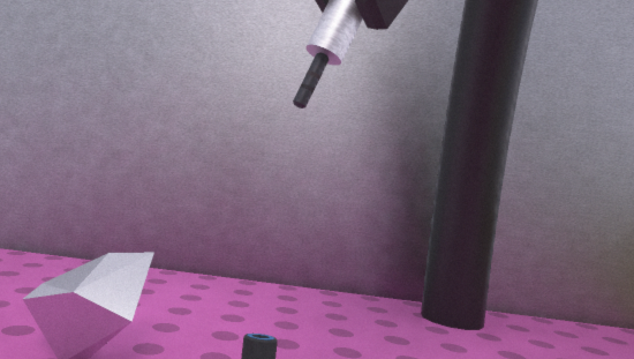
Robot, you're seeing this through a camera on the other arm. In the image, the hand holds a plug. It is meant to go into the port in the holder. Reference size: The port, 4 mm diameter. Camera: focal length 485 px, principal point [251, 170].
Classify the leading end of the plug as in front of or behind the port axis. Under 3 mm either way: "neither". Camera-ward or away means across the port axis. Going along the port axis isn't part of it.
neither
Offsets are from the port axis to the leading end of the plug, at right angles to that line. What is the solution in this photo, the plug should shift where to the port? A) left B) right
A
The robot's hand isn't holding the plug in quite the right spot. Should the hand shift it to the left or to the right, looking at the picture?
It should shift it to the left.
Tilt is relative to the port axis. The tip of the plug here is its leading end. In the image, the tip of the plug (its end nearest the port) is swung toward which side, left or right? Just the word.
left
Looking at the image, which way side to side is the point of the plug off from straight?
Left
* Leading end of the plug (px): [298, 106]
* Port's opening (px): [260, 336]
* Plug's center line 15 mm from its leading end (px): [325, 51]
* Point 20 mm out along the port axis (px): [270, 248]
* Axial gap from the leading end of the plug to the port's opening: 54.3 mm
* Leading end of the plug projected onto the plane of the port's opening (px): [274, 339]
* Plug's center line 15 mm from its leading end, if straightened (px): [304, 47]
